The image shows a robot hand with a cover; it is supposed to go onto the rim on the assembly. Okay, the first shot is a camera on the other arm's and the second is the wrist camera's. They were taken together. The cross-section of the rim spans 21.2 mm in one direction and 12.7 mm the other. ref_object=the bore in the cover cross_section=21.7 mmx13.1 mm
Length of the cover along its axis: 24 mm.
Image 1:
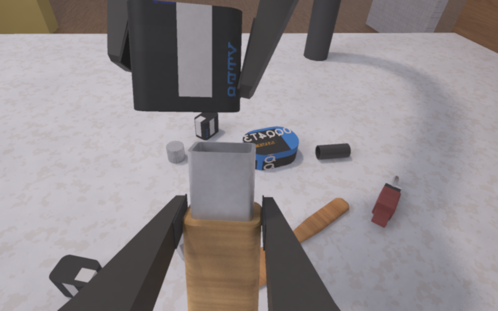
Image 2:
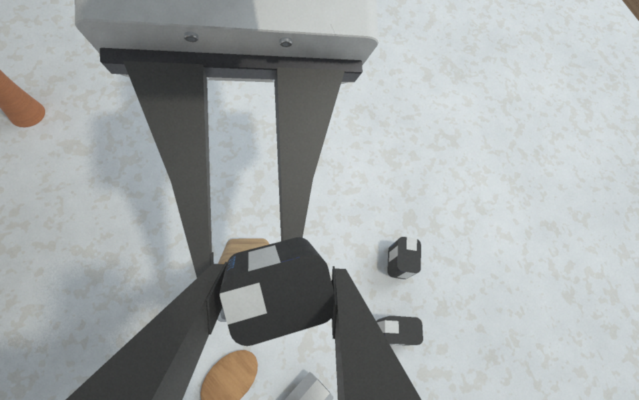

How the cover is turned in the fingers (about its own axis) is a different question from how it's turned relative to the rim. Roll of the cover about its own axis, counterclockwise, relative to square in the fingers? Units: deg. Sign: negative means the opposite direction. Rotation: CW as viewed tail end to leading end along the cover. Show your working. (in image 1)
Across its leading end, its midline runs from [137, 108] to [237, 109]
Square in the fingers, that would run from [141, 107] to [237, 111]
So it's rolled about 15° counterclockwise
Final answer: 15

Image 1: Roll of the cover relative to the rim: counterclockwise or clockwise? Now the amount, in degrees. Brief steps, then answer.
Across its leading end, its midline runs from [137, 108] to [237, 109]
Matched to the rim, that would run from [141, 107] to [237, 111]
So it's rolled about 14° counterclockwise
Final answer: counterclockwise, 14°

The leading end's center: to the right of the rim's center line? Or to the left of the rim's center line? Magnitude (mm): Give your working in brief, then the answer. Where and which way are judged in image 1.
Leading end at [189, 109], rim at [223, 147]
Gap along the axis ≈ 14.3 mm
Pushed straight on, it lands at [191, 158]
Its miss has a component of 31.7 px left
Scale that way ≈ 3.28 px/mm
Offset = 31.7 / 3.28 = 9.7 mm
Final answer: left, 9.7 mm

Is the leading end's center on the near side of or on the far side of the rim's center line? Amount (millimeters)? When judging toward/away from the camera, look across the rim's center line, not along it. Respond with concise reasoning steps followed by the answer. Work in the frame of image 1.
Image 1: leading end at [189, 109], rim at [223, 147]
Image 2: leading end at [273, 272], rim at [248, 301]
Let g be the gap along the axis, d the offset away from image 1's camera, and s the offset to the right in image 1
s ≈ -9.7 mm
In image 1 it looks 10.4 mm out along the axis: 0.96 g + 0.29 d + 0.02 s = 10.4
In image 2 it looks -8.1 mm out along the axis: 0.27 g + 0.95 d + 0.17 s = -8.1
Solving: g = 14.3 mm, d = -10.9 mm
Final answer: near side, 10.9 mm

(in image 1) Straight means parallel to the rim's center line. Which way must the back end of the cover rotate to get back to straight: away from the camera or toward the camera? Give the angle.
Toward the camera, 4°

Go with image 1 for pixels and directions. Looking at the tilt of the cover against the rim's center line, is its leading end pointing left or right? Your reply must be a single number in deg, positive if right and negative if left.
-1
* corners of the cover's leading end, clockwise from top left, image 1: [130, 111], [143, 105], [233, 107], [242, 113]
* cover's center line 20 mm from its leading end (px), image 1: [187, 29]
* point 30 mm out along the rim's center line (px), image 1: [222, 50]
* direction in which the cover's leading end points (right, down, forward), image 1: [-0.03, 0.97, 0.25]
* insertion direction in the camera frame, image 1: [-0.02, 0.95, 0.32]
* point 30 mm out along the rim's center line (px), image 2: [249, 334]
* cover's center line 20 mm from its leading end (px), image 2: [278, 294]
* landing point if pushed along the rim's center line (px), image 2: [270, 264]

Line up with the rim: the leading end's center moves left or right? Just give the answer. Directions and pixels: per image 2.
left

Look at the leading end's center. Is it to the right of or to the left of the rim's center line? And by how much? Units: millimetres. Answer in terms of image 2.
right, 7.4 mm

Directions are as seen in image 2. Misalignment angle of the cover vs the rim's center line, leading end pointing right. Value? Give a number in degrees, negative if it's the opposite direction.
1
